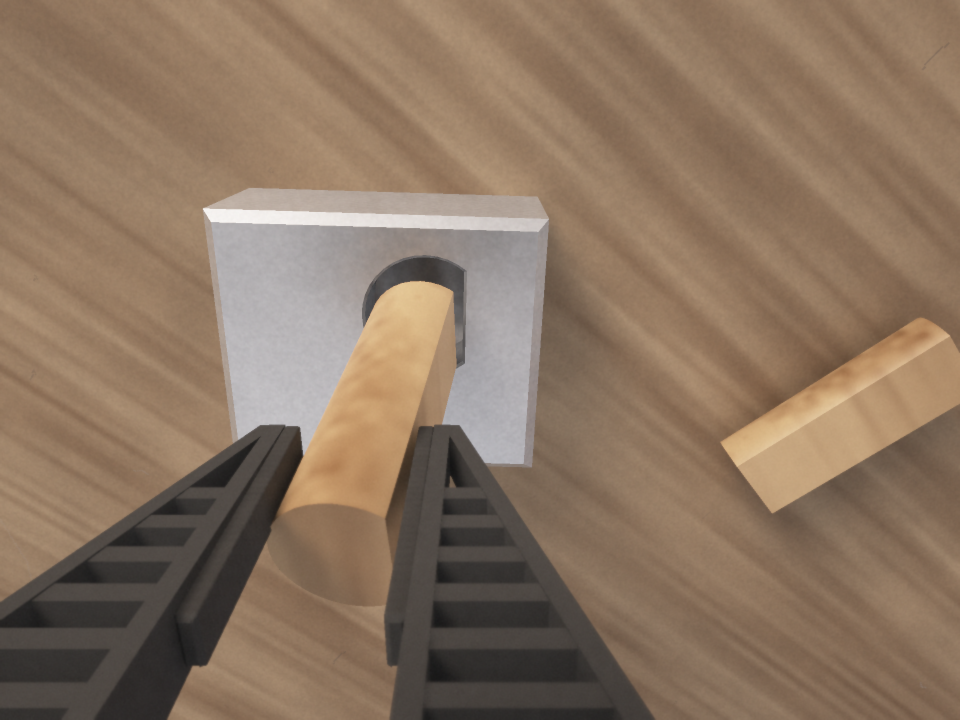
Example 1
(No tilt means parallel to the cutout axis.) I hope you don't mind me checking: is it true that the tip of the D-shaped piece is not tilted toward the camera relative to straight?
No
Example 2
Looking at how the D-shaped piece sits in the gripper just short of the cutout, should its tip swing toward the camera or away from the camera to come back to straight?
Its tip should swing 15.4° away from the camera.
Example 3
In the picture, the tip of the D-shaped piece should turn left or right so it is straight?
left
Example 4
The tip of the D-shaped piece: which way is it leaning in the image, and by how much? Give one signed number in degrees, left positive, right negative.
-3.3°
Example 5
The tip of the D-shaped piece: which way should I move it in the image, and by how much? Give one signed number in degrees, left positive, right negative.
3.3°
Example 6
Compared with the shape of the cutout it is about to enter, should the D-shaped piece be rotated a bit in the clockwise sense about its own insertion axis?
Yes
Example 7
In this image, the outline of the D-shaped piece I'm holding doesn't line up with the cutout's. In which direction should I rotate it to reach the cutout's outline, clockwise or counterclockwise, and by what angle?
Clockwise, 1.7°.
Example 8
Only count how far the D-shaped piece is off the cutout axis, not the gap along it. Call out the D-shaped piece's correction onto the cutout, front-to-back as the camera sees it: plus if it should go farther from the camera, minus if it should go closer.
-0.9 mm
